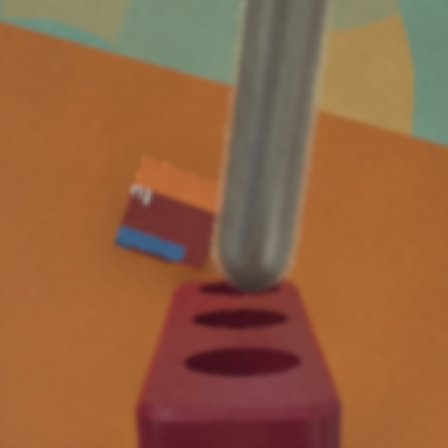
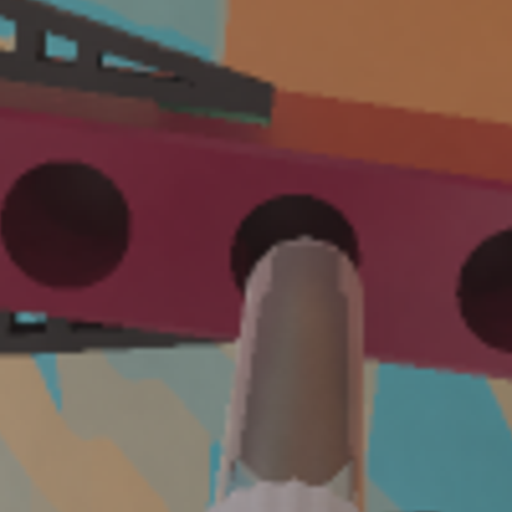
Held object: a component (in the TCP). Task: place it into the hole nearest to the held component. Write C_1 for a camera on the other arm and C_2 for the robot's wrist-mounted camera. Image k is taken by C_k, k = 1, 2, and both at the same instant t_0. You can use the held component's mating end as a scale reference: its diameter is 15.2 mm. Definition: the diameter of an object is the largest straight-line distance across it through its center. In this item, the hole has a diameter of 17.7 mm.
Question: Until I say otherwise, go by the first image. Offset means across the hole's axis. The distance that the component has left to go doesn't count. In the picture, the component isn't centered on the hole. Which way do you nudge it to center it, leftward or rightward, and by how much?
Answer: Leftward, 1.5 mm

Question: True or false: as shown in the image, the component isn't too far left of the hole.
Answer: True

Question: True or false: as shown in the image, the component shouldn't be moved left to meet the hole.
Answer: False

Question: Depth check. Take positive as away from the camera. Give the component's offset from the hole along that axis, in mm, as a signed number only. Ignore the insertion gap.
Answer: +1.6

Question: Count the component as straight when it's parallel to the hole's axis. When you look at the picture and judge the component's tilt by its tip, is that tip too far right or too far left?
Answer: The tip is too far left.

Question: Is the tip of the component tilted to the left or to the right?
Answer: The tip is tilted to the left.

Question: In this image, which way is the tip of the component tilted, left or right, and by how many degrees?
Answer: Left, 9 degrees
